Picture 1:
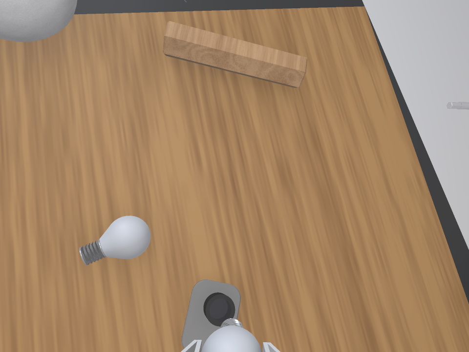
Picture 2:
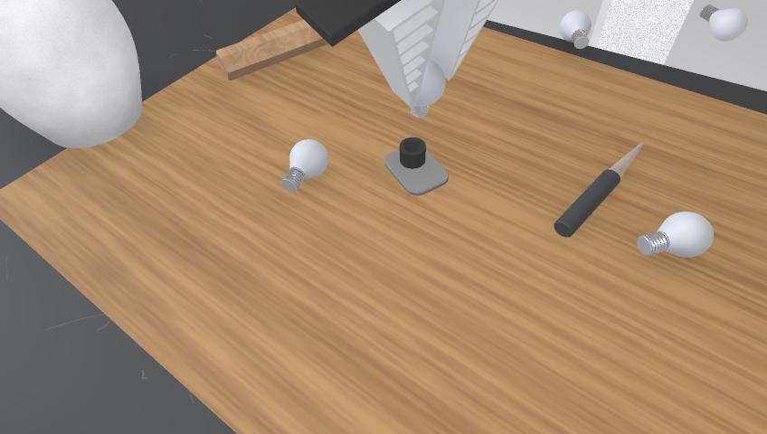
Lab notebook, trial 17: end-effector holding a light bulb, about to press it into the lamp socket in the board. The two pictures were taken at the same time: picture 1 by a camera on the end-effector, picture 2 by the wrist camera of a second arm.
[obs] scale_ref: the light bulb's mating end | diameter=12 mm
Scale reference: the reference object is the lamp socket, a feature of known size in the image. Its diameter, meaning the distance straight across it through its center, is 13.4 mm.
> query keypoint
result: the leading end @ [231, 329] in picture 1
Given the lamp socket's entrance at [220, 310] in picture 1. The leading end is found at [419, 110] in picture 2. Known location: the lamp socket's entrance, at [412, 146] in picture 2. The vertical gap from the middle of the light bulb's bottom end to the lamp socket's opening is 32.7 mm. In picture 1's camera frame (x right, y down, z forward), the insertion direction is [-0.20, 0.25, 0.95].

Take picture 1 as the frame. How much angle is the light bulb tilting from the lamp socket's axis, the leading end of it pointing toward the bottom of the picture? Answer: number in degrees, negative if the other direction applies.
-15
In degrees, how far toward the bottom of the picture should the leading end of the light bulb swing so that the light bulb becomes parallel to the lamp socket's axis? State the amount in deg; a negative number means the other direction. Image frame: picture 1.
15
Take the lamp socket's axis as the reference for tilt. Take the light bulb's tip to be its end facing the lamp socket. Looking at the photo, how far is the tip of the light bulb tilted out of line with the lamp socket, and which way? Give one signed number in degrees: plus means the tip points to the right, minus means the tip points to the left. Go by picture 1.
10°
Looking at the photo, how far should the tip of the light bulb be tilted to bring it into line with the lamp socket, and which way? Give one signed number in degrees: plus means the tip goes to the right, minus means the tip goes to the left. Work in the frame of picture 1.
-10°
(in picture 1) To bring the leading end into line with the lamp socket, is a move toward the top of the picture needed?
Yes
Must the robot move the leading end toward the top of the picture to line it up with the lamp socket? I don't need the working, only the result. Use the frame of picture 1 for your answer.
Yes
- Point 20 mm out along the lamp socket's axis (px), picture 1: [226, 315]
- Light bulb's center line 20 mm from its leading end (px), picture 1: [231, 350]
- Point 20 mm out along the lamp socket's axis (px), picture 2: [412, 123]
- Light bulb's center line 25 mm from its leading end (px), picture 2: [422, 85]
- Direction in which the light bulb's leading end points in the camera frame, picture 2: [0.00, 0.36, 0.93]
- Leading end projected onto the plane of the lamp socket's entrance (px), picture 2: [418, 148]
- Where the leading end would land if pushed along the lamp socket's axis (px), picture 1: [221, 318]
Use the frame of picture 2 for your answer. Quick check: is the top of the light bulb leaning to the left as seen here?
No.
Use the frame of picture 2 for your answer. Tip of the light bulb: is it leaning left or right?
Left.
